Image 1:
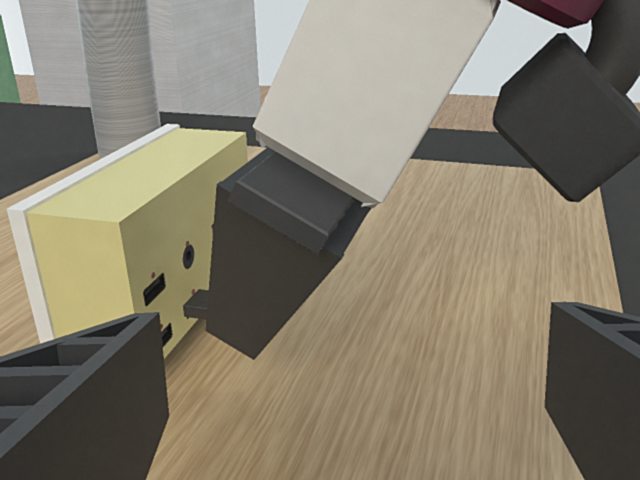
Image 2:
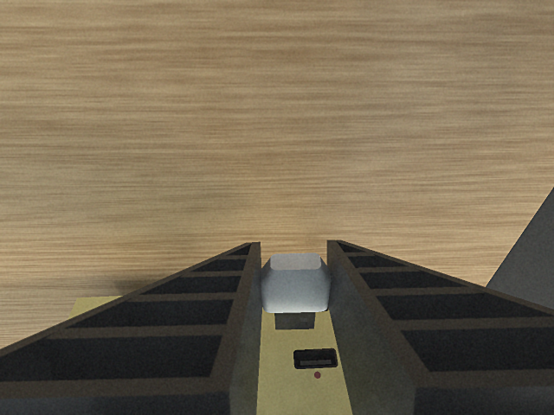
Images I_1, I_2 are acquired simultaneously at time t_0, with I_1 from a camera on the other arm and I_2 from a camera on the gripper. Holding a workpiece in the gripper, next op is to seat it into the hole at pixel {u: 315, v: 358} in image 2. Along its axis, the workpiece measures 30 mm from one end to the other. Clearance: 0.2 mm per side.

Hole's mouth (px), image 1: [154, 289]
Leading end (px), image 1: [191, 302]
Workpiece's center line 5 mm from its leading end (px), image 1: [204, 304]
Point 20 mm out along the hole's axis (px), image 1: [211, 296]
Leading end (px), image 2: [294, 323]
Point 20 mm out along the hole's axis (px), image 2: [318, 325]
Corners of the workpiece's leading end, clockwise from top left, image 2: [275, 317], [313, 316], [314, 329], [275, 330]
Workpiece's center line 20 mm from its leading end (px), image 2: [295, 284]
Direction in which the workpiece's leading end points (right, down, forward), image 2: [0.02, 0.75, 0.67]
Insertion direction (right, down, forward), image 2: [0.02, 0.75, 0.67]
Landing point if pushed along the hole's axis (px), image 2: [294, 337]
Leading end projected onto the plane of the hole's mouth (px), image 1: [166, 299]
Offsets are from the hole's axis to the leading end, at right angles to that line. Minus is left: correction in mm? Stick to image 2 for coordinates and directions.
7 mm
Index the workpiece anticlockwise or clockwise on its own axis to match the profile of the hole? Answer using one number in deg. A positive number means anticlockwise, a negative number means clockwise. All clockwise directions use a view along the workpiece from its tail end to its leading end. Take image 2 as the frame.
1.5
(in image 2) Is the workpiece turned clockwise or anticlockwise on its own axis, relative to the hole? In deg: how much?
Clockwise, 1.5°
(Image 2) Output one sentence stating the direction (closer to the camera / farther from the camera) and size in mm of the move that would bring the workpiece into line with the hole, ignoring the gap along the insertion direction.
Move it 6 mm closer to the camera.
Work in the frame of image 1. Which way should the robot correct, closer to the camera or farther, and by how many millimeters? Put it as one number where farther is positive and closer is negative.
-9 mm
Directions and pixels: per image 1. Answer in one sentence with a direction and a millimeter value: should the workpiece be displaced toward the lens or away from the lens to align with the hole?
It should be displaced 9 mm toward the lens.
